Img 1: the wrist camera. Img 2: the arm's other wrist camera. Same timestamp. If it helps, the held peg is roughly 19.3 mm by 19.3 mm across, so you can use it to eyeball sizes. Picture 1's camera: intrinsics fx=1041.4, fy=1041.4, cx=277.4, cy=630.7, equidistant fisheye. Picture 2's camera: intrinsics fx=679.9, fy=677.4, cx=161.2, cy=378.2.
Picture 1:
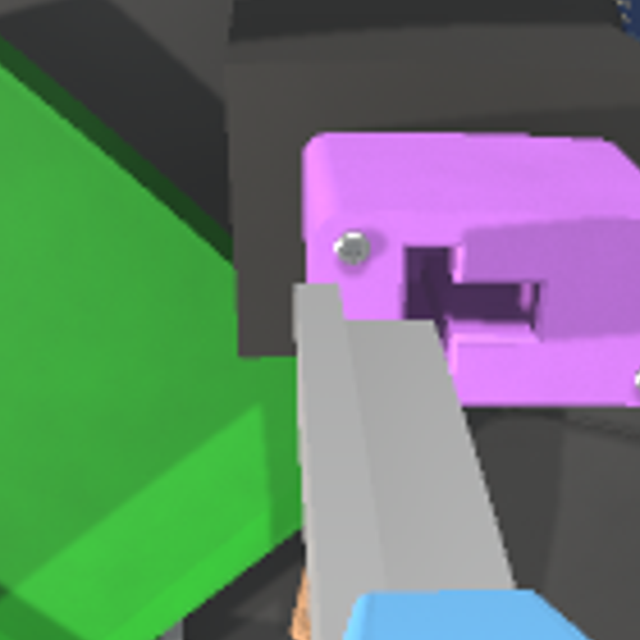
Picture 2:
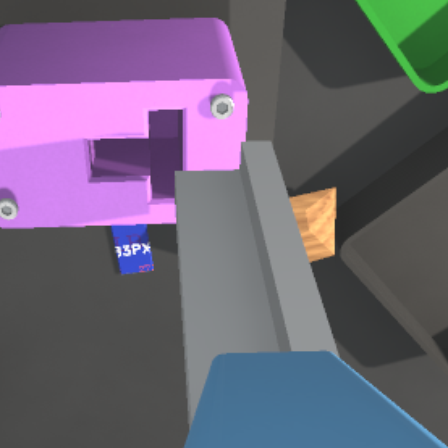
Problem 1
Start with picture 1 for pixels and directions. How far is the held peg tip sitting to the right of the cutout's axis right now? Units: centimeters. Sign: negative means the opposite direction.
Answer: -1.68
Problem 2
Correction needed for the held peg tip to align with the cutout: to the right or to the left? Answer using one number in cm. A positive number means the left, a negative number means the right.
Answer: -1.68
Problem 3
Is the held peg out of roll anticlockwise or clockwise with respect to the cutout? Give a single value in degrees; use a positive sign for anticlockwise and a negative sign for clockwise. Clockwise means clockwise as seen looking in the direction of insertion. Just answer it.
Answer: -0.3
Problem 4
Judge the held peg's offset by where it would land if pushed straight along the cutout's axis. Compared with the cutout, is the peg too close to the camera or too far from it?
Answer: Too close
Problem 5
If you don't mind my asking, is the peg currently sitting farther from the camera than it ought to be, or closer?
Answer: closer
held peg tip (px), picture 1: [364, 343]
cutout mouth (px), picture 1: [473, 311]
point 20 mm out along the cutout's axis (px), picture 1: [498, 374]
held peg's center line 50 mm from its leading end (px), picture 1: [404, 568]
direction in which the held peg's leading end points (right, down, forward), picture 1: [-0.02, -0.68, 0.73]
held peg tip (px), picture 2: [220, 186]
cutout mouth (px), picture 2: [136, 158]
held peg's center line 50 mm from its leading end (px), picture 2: [246, 337]
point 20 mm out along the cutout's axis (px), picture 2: [135, 203]
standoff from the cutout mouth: 1.24 cm
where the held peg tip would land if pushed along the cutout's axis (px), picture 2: [216, 160]
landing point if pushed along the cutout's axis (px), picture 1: [357, 306]
